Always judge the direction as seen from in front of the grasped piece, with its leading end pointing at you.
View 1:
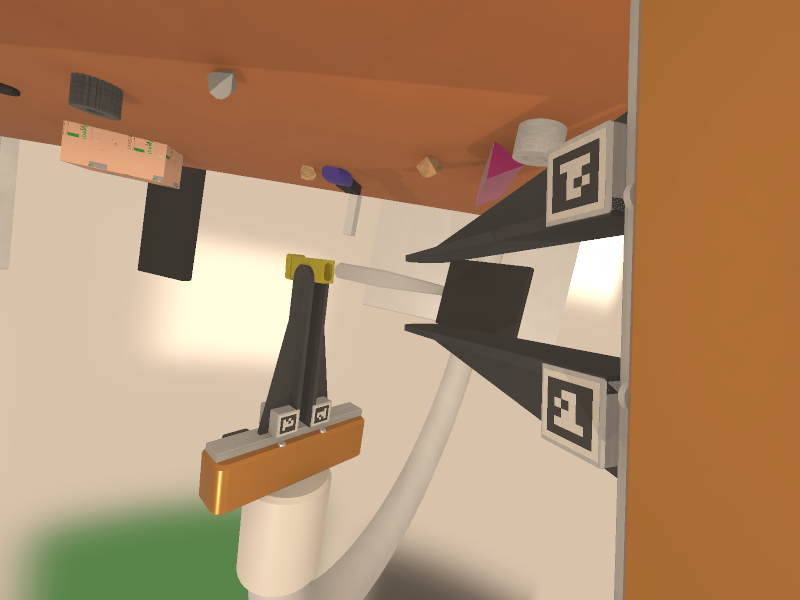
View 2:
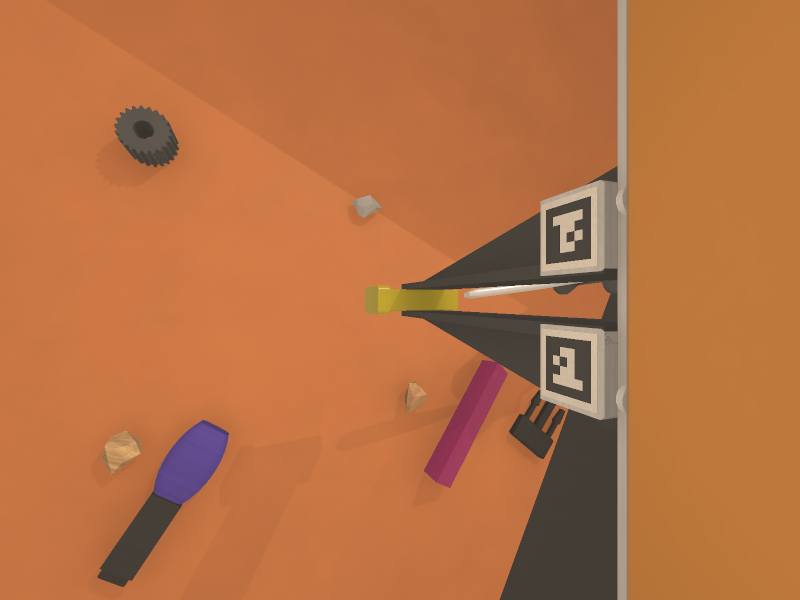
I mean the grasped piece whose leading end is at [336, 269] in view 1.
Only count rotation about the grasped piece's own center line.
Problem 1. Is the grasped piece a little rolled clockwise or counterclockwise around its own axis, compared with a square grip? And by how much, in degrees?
10.4° counterclockwise
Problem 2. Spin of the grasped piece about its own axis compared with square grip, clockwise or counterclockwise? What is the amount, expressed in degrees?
10.4° counterclockwise
